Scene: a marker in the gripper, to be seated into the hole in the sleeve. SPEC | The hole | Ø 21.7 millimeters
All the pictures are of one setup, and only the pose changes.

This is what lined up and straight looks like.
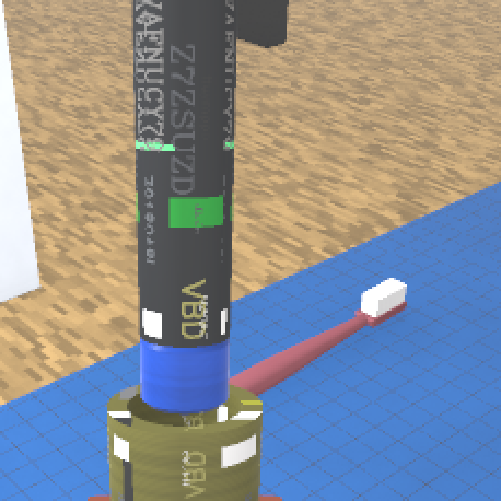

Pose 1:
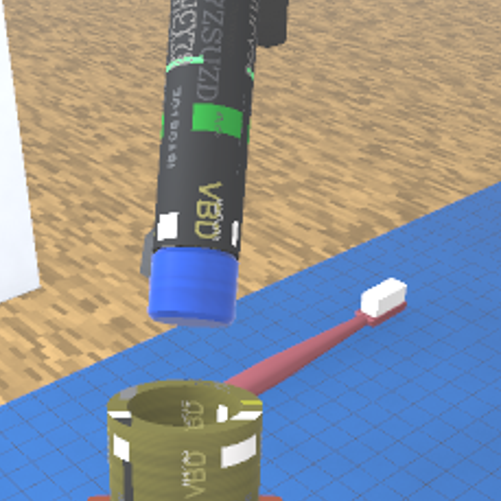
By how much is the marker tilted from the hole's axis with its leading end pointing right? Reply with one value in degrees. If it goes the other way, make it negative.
-4
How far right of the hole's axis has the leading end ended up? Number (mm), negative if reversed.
1
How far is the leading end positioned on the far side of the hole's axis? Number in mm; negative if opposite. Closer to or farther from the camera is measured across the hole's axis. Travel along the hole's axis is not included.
7
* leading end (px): [190, 322]
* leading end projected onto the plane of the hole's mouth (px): [190, 391]

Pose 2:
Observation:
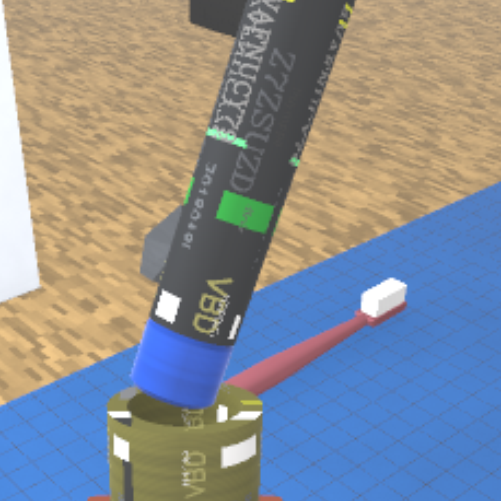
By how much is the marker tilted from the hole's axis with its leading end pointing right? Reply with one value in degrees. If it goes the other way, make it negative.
-18
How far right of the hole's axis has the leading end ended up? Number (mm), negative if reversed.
-3
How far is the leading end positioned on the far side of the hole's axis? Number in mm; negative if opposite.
0
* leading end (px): [171, 393]
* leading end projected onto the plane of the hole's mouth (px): [171, 405]

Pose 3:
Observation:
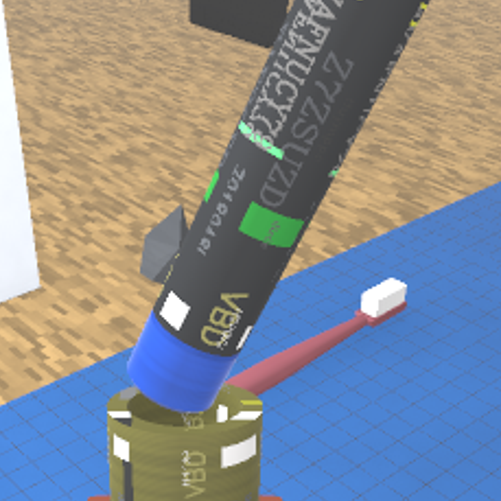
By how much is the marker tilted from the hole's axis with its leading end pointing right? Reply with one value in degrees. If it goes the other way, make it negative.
-24
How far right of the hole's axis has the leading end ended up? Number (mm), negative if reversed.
-3
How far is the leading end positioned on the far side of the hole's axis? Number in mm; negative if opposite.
-9
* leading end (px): [168, 387]
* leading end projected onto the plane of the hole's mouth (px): [168, 422]

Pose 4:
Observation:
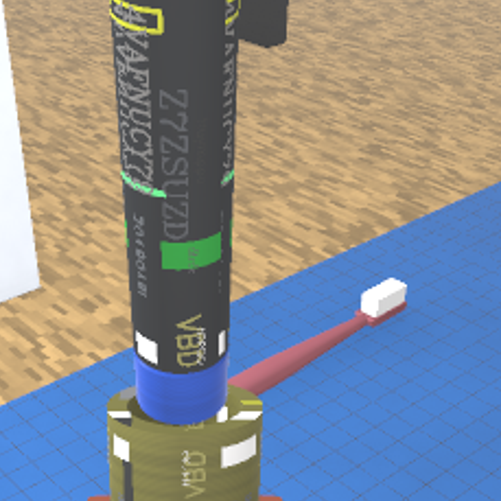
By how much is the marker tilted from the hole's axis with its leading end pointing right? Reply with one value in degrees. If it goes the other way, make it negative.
1
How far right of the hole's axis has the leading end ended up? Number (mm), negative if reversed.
-1
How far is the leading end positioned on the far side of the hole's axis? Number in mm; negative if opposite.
-4
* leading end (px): [182, 397]
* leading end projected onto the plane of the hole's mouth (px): [182, 412]
